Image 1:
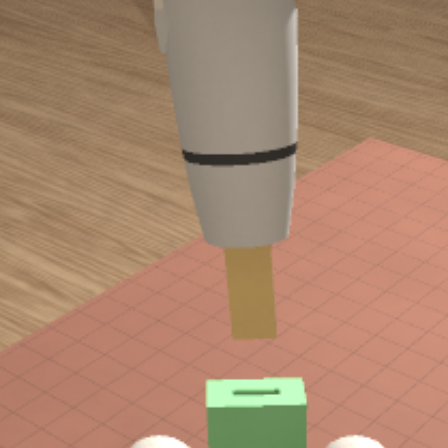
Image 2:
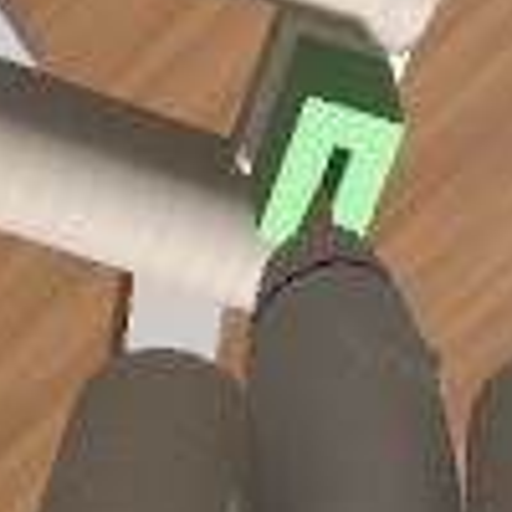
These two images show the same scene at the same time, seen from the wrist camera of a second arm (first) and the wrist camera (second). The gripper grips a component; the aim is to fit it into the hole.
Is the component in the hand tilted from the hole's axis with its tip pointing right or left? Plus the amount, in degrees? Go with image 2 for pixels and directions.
1° left

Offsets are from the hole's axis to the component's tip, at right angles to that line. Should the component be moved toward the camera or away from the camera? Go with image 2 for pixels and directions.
away from the camera

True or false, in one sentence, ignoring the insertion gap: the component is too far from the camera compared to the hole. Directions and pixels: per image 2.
False, it is not too far from the camera.

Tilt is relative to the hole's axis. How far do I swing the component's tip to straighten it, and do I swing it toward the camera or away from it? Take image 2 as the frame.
3°, toward the camera

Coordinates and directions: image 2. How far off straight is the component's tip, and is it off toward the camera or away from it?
3°, away from the camera

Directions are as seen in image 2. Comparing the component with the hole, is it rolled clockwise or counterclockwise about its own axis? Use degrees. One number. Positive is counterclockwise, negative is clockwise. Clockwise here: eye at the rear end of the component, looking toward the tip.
-5

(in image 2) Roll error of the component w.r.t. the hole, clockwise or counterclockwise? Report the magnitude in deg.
5° clockwise
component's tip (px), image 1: [254, 337]
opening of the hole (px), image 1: [255, 392]
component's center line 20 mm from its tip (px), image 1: [242, 190]
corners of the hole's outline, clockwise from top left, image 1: [232, 390], [278, 389], [279, 393], [232, 395]
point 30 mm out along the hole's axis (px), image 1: [252, 180]
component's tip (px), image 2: [307, 219]
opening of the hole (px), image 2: [330, 182]
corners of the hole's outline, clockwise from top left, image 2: [334, 146], [351, 151], [326, 217], [309, 212]
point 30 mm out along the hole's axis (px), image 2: [354, 344]
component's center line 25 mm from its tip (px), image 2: [329, 345]
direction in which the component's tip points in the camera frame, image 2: [-0.13, -0.46, 0.88]
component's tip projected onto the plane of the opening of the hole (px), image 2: [301, 172]
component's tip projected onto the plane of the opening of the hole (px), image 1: [255, 400]

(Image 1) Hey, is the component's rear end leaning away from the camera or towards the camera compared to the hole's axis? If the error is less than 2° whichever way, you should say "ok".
ok

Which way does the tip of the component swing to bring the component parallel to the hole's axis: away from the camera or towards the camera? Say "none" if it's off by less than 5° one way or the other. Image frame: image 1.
none
